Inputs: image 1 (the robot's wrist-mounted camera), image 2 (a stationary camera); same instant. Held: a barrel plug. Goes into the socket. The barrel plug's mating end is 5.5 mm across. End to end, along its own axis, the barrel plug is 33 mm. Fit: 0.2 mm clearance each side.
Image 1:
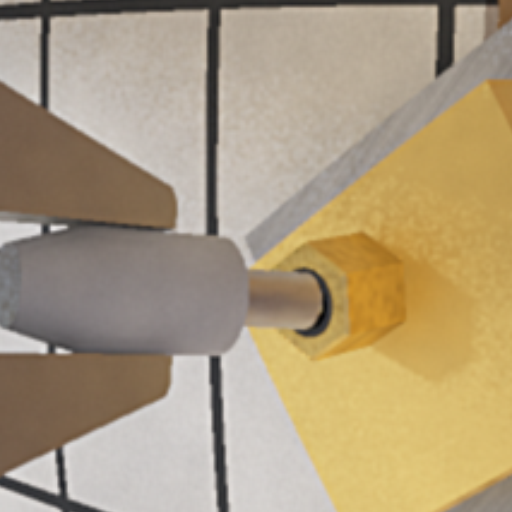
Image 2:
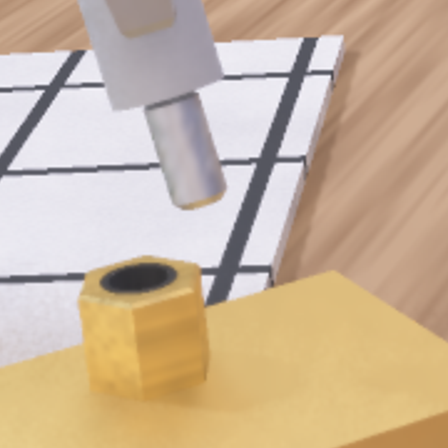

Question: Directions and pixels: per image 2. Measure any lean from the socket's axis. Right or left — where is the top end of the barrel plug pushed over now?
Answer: It is pushed over to the left.
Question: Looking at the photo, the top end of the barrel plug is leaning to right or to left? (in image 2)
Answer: left
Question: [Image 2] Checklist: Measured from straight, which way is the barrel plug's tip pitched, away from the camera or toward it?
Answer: The tip is pitched 12° toward the camera.
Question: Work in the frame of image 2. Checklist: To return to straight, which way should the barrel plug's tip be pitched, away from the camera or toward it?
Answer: The tip should be pitched 12° away from the camera.
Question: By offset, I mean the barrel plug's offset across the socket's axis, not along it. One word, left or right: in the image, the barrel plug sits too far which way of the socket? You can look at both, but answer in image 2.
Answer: right
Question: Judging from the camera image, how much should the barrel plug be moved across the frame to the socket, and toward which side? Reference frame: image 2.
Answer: 6.9 mm toward the left
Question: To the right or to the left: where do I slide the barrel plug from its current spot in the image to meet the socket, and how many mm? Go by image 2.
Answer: To the left, 6.9 mm
